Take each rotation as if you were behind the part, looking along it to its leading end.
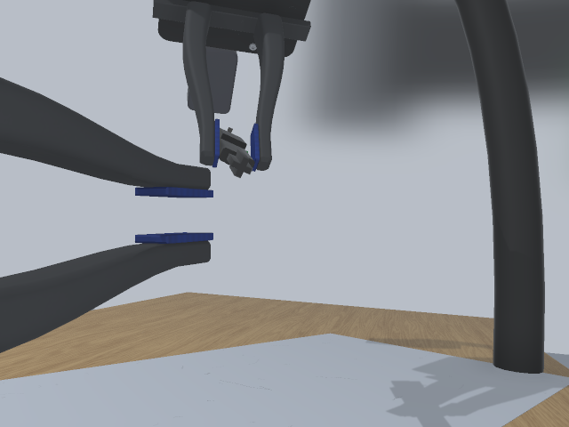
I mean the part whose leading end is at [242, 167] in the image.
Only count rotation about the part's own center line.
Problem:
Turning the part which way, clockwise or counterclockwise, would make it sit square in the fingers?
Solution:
Clockwise
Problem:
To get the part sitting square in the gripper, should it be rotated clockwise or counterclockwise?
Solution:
Clockwise
